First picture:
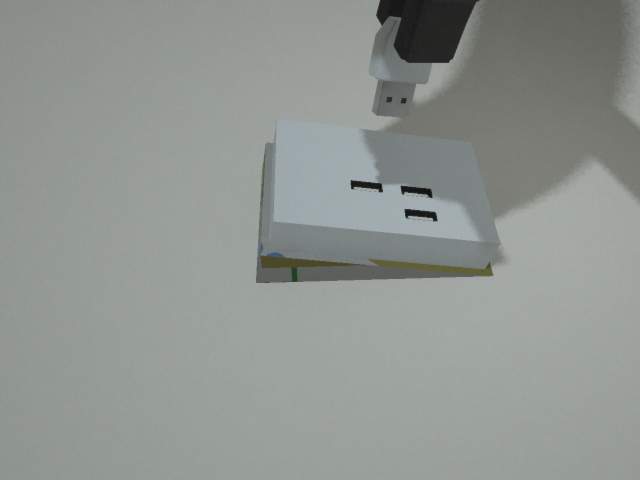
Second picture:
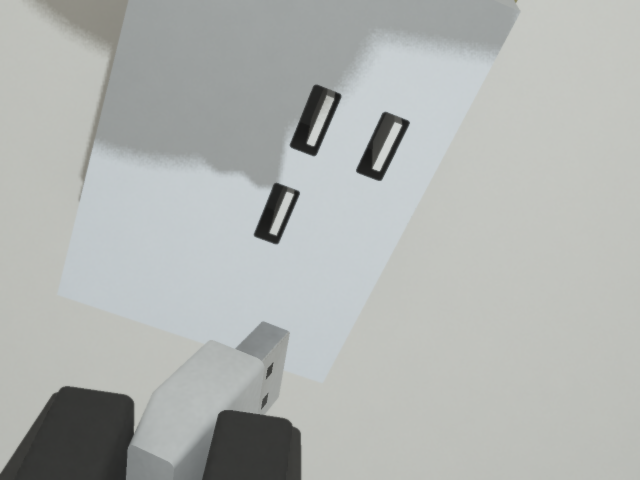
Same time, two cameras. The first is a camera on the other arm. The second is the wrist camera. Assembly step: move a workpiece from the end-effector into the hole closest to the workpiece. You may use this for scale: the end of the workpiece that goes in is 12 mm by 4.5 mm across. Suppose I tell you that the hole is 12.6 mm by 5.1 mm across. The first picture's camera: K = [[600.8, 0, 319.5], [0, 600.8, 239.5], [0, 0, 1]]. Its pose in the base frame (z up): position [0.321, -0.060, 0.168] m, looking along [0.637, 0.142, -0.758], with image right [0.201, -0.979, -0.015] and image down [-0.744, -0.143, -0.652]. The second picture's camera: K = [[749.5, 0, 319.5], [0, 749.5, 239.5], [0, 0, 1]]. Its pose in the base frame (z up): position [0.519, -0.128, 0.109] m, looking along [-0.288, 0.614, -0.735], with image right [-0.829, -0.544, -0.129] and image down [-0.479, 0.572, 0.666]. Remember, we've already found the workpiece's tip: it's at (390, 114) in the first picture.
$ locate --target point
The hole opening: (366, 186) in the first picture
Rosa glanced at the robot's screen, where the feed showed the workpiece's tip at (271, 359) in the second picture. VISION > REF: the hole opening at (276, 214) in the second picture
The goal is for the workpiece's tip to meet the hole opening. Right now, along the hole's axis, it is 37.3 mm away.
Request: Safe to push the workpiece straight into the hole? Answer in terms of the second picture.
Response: No. Swing the workpiece's back end 21° right and 4° away from the camera, pivoting on its tip. Twist it 13° clockwise, as seen from its back end. Move the workpiece 3.8 mm left and 1.7 mm toward the camera. Then push it straight in.
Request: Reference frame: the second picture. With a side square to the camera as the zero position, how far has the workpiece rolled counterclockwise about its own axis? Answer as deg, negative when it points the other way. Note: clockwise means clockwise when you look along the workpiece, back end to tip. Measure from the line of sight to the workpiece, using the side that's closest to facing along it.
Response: 26
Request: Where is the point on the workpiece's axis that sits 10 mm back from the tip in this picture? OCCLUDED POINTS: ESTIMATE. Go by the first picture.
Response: (396, 85)
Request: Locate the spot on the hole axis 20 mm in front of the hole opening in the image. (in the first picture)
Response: (379, 146)
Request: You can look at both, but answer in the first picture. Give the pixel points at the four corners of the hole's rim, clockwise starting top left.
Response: (350, 180), (381, 183), (383, 192), (351, 189)
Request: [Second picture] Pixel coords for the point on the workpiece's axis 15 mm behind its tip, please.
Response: (218, 418)
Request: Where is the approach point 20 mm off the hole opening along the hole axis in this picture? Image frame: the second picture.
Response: (262, 276)
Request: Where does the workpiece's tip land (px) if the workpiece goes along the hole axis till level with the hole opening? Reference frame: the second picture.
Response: (294, 226)
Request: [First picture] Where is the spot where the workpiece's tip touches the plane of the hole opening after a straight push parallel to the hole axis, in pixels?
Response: (364, 193)
